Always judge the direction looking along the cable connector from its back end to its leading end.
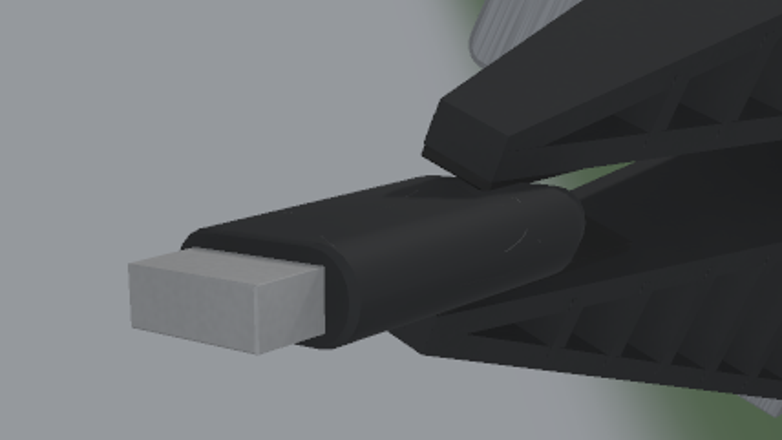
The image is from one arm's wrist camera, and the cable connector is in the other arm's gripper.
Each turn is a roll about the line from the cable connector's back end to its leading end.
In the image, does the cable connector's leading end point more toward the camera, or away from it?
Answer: toward

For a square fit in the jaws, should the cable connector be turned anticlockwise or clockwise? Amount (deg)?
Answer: anticlockwise, 23°
